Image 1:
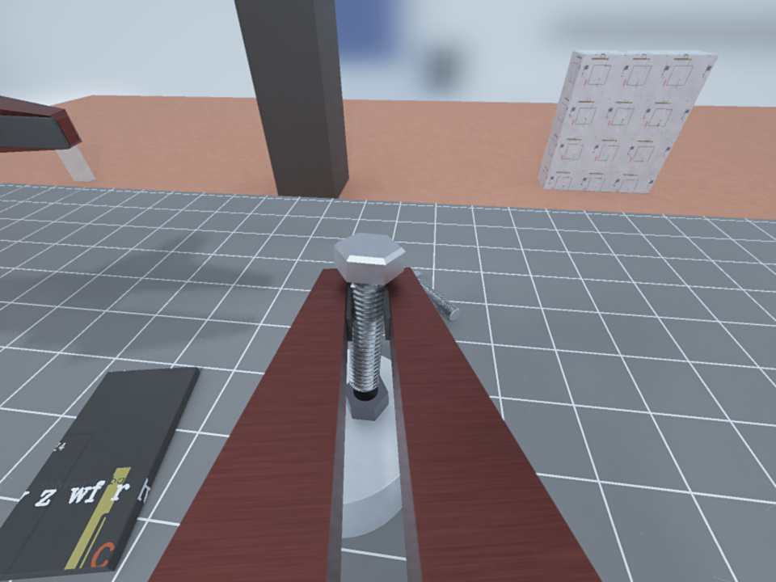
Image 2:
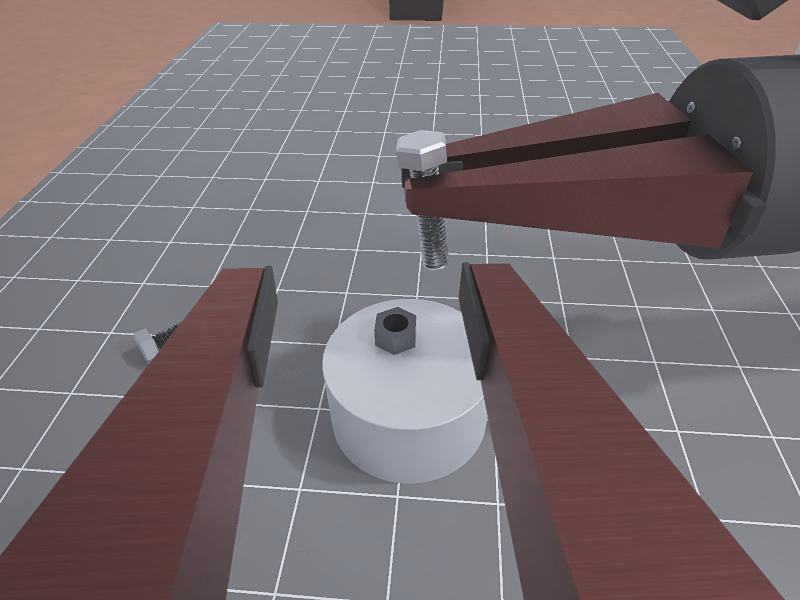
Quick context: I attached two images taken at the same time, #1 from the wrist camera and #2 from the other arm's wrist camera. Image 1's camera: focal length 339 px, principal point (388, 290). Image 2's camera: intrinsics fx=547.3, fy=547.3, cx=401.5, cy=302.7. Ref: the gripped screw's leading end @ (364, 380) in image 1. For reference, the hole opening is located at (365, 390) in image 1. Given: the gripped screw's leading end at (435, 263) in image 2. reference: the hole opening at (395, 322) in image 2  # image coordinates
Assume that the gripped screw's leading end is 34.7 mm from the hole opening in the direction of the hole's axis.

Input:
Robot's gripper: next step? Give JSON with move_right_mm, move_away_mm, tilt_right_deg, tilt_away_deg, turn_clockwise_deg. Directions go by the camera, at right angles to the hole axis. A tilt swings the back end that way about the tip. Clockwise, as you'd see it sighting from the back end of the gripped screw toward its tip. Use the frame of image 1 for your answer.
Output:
{"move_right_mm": 0.3, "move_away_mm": 19.0, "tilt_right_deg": -5, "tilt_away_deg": -6, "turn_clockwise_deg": 0}
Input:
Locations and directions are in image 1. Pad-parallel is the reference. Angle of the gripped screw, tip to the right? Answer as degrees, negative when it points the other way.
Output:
-3.1
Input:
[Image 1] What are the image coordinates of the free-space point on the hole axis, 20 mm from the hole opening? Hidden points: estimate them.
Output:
(363, 365)
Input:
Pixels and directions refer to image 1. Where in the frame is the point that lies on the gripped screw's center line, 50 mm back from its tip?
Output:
(369, 268)
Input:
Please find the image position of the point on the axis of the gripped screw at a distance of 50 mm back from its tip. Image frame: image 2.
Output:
(422, 159)
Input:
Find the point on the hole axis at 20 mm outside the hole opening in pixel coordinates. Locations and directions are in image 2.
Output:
(394, 292)
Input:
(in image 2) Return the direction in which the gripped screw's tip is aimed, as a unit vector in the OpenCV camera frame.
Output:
[0.14, 0.77, 0.62]
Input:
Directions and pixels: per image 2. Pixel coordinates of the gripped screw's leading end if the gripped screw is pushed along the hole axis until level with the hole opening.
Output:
(433, 318)
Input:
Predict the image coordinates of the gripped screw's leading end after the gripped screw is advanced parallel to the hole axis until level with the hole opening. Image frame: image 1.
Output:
(368, 426)
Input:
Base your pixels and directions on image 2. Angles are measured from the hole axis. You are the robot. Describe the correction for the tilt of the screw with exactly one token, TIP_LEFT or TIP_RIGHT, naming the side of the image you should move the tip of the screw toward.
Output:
TIP_LEFT
